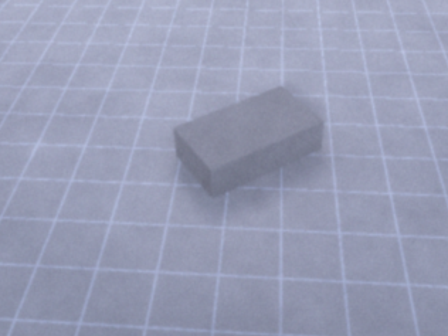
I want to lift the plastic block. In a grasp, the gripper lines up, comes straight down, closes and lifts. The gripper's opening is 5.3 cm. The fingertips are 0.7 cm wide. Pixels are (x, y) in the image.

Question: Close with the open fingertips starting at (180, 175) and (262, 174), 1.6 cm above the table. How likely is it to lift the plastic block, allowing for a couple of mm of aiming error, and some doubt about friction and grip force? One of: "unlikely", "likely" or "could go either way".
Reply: unlikely
